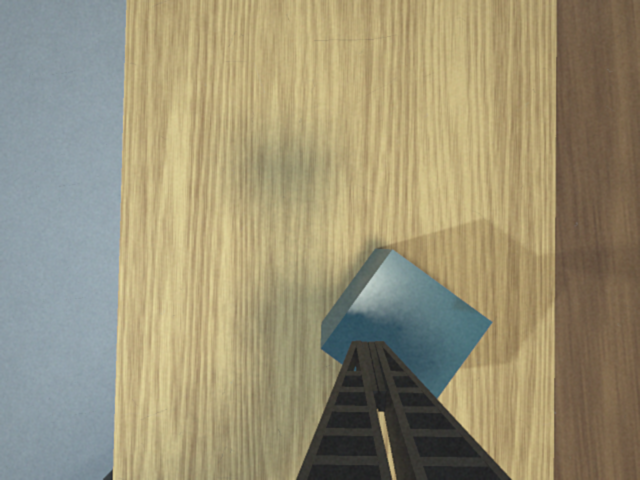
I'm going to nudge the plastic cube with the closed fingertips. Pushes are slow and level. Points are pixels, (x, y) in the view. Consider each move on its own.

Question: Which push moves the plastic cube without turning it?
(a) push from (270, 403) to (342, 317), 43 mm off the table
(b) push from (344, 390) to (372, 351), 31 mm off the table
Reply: (b)

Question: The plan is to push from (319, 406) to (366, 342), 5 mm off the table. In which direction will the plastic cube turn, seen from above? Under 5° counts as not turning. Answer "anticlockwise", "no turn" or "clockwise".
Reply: no turn

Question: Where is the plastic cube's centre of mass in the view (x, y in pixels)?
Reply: (394, 322)

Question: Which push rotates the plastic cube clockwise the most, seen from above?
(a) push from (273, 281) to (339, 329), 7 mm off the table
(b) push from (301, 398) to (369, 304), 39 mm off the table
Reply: (b)

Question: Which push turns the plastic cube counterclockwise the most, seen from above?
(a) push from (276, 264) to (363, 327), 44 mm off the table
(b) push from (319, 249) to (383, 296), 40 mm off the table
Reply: (a)
